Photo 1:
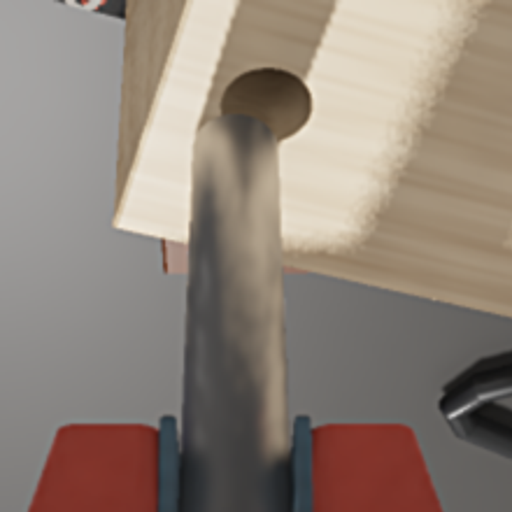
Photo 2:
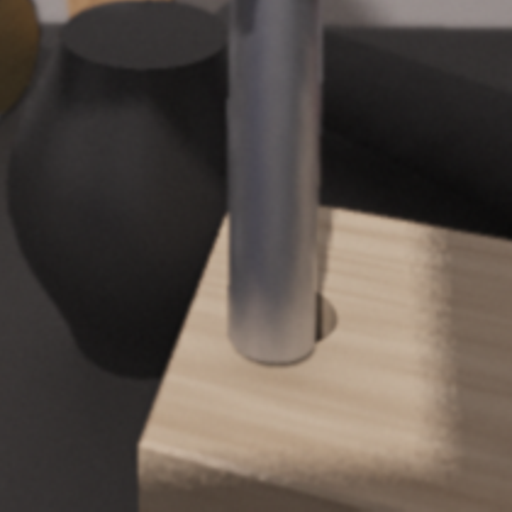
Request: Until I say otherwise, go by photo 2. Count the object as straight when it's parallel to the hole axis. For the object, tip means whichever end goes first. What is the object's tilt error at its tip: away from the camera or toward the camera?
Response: The tip is off by 8° toward the camera.

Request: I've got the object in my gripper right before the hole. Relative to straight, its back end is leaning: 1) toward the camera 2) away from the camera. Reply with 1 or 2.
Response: 2

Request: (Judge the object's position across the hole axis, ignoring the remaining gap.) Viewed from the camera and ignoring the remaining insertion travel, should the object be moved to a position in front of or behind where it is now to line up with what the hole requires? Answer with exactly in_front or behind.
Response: behind

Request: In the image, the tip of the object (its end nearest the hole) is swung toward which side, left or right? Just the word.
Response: right

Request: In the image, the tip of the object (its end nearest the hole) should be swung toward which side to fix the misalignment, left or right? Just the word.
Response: left

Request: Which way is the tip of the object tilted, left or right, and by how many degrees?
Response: Right, 2 degrees

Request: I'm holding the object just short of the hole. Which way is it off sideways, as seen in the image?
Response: Left.

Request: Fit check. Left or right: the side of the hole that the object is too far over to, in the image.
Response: Left

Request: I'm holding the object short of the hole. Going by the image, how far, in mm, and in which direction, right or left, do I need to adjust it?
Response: 2 mm, right
